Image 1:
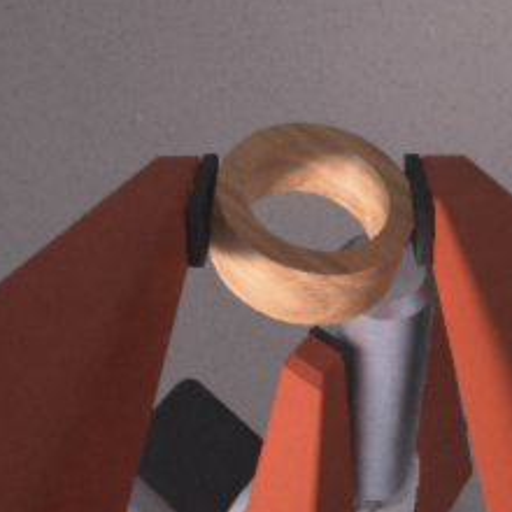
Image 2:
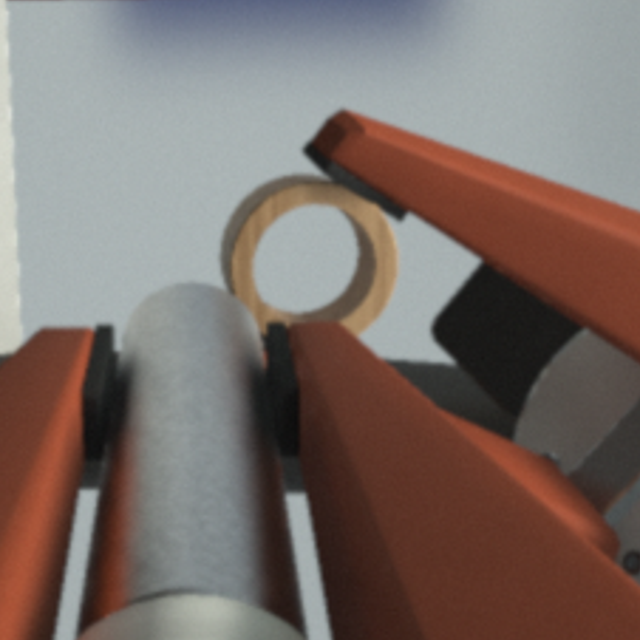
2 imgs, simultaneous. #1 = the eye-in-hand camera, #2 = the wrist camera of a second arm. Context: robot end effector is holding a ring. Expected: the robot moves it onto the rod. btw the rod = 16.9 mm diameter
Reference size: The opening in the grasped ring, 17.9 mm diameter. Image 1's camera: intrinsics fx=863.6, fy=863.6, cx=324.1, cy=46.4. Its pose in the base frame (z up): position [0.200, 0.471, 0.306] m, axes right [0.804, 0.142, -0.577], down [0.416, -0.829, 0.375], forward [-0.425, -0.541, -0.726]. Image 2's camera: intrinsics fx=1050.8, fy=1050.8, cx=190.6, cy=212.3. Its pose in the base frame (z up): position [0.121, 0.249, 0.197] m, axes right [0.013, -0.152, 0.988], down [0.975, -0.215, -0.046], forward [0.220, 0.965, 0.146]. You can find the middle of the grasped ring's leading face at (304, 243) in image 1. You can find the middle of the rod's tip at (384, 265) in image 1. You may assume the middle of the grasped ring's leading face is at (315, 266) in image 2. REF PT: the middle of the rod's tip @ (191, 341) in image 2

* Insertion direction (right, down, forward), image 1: [0.00, 0.79, 0.62]
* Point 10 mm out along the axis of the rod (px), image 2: (191, 311)
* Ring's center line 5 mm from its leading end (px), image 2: (307, 260)
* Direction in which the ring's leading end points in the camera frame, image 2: [0.12, 0.14, -0.98]
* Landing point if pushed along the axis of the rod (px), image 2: (335, 325)
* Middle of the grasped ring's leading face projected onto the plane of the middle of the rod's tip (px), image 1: (306, 340)

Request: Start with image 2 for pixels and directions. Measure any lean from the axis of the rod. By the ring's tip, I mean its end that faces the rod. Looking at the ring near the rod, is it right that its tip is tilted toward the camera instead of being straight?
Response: Yes

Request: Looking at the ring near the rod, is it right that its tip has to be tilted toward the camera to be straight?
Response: No

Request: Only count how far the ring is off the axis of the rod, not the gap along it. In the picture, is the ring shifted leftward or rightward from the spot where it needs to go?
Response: It's shifted rightward.

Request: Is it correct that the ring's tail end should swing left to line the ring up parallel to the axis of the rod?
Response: No

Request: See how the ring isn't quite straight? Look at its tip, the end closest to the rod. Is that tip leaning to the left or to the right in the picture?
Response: Right

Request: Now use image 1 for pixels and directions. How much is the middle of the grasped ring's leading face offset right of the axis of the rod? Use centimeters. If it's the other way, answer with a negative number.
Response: -1.14

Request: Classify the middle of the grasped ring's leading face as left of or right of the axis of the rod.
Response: Left
